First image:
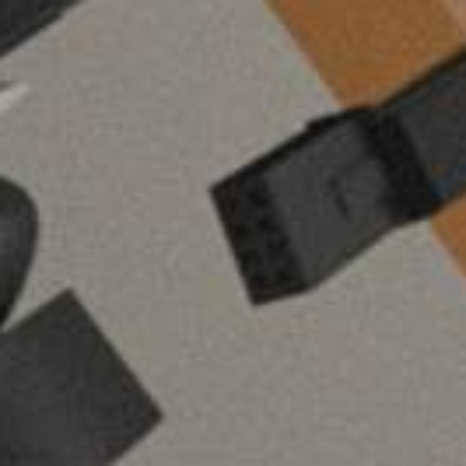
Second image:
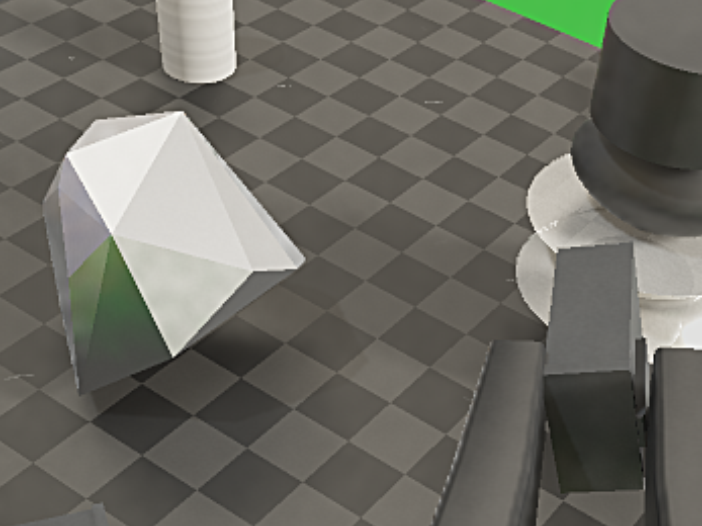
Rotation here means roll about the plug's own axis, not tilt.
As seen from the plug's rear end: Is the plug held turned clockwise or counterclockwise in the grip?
counterclockwise

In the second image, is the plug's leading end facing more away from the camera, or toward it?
away

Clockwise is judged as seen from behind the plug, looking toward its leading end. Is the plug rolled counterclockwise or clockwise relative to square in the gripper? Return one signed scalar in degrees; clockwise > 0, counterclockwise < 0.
-8

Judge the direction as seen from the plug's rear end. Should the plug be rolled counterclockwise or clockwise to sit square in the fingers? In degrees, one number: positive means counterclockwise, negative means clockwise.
-8
